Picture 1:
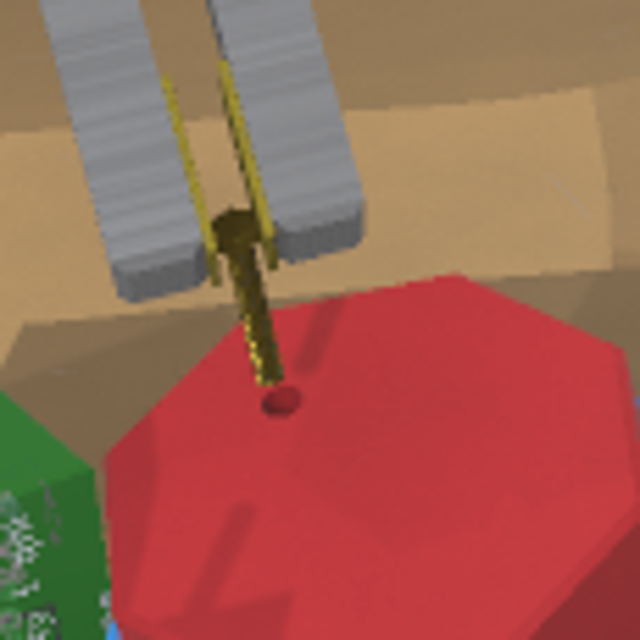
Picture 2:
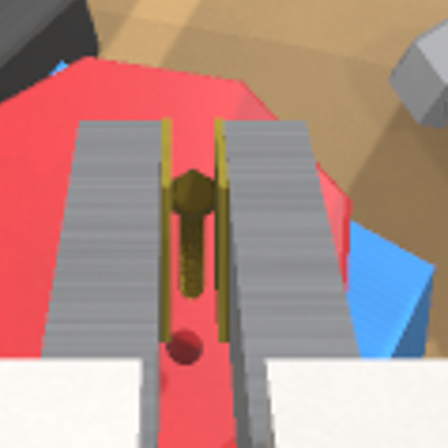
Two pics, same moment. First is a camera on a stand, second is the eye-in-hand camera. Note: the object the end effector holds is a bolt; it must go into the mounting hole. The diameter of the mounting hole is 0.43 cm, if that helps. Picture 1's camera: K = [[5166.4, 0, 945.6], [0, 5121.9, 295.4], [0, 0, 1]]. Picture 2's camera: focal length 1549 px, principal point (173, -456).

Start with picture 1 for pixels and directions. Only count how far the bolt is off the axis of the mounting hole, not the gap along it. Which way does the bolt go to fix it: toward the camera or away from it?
Away from the camera, 3.1 mm.
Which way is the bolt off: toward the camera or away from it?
Toward the camera, 3.1 mm.
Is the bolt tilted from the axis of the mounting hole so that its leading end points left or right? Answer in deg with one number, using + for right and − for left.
-3.8
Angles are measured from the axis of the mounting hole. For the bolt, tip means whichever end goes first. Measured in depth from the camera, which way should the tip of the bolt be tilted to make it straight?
Away from the camera
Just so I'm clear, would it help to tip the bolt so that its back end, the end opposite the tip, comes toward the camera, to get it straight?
Yes
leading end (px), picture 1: (270, 377)
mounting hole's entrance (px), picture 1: (282, 401)
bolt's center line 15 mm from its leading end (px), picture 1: (243, 266)
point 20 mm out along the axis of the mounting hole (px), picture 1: (237, 266)
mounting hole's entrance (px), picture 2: (184, 347)
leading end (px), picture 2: (191, 287)
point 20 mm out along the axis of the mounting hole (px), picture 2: (197, 246)
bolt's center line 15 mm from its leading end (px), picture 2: (192, 218)
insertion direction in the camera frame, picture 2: [-0.07, 0.84, 0.55]
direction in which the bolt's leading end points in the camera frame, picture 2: [0.00, 0.80, 0.60]
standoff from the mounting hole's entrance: 0.0070 m
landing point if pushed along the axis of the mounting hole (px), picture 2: (187, 321)
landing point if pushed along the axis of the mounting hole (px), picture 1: (285, 423)
